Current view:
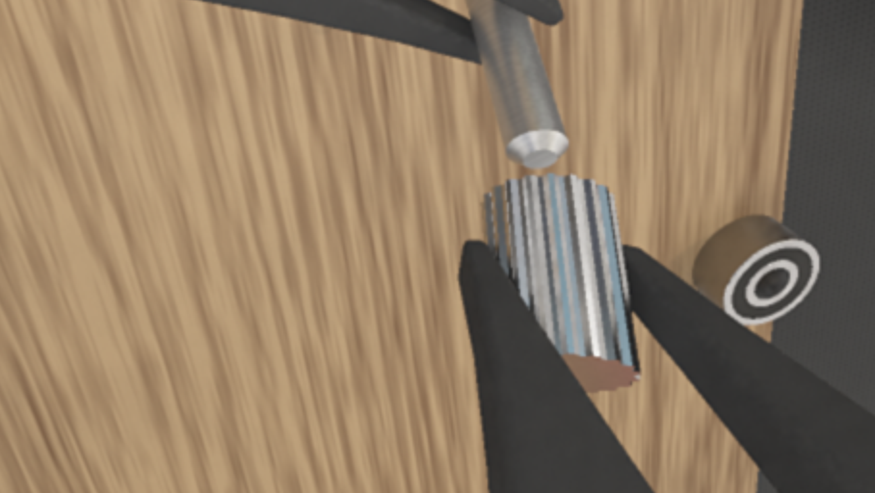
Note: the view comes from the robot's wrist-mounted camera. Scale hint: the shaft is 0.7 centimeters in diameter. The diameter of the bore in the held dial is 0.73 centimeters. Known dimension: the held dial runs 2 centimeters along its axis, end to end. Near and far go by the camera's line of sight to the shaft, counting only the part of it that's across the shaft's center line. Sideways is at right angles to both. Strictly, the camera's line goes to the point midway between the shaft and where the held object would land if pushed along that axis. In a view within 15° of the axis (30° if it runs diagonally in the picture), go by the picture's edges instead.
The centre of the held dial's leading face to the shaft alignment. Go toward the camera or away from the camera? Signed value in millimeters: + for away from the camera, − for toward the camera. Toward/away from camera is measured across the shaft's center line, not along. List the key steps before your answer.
Leading end at (546,201), shaft at (540,159)
Gap along the axis ≈ 4.8 mm
Pushed straight on, it lands at (536,167)
Its miss has a component of 7.3 px away from the camera
Scale that way ≈ 4.83 px/mm
Offset = 7.3 / 4.83 = 1.5 mm
Answer: -1.5
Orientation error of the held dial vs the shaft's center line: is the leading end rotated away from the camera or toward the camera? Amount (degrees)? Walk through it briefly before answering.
Leading end at (546,201)
10 mm back along its center line: (555,284)
If it were straight, that would be at (568,279)
The difference has a component of 4.6 px away from the camera
At about 4.48 px/mm, that's 4.6 / 4.48 = 1.0 mm
Its back end leans asin(1.0 / 10) = 6° that way, so its leading end points toward the camera
Answer: toward, 6°
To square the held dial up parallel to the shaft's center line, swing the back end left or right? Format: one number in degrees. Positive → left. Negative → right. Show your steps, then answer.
Leading end at (546,201)
10 mm back along its center line: (555,284)
If it were straight, that would be at (568,279)
The difference has a component of 14.3 px left
At about 9.91 px/mm, that's 14.3 / 9.91 = 1.4 mm
Its back end leans asin(1.4 / 10) = 8° that way, so its leading end points right
Answer: -8
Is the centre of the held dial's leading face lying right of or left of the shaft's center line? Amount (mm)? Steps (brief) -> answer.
Leading end at (546,201), shaft at (540,159)
Gap along the axis ≈ 4.8 mm
Pushed straight on, it lands at (536,167)
Its miss has a component of 5.8 px left
Scale that way ≈ 9.15 px/mm
Offset = 5.8 / 9.15 = 0.6 mm
Answer: left, 0.6 mm
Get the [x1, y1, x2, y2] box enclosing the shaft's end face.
[522, 149, 557, 168]
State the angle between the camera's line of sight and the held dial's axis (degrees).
64°
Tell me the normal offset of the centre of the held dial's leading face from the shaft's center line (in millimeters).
1.6 mm
